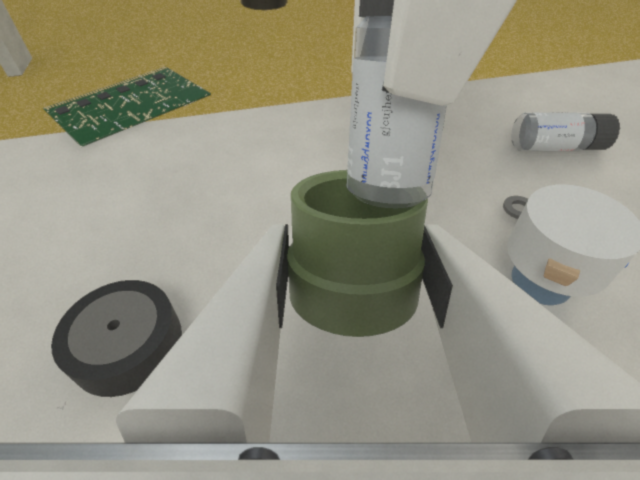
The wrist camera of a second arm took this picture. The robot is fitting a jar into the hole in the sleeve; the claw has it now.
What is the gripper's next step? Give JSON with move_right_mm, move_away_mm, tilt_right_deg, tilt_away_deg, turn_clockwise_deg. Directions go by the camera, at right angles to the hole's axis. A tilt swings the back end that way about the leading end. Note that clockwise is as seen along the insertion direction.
{"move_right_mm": -7.5, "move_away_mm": 1.8, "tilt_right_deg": -1, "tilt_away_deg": -1, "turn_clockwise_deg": 0}
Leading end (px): (388,194)
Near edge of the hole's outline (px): (354,215)
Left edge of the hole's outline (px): (304,188)
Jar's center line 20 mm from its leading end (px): (397,111)
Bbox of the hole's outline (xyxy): [304, 173, 413, 215]
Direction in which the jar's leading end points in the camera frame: [-0.02, 0.88, 0.47]
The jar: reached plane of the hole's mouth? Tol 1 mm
Yes
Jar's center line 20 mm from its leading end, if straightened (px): (395,112)
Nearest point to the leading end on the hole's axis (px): (358,190)
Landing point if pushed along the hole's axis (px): (387,196)
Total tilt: 2 deg
